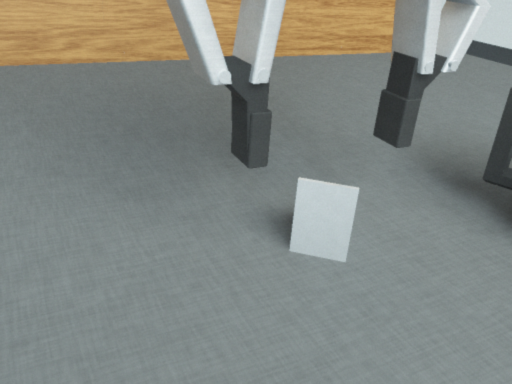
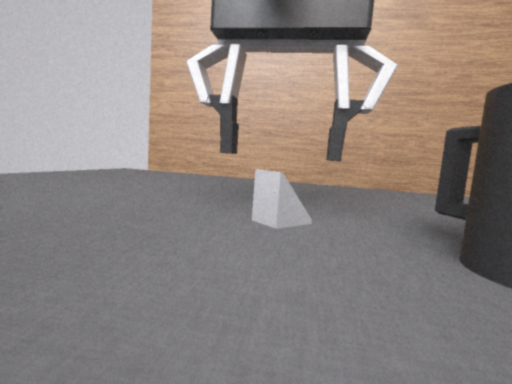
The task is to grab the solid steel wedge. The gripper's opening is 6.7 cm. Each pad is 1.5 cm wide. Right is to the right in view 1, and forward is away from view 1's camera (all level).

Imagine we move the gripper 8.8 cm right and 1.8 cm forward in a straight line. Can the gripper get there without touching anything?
No.
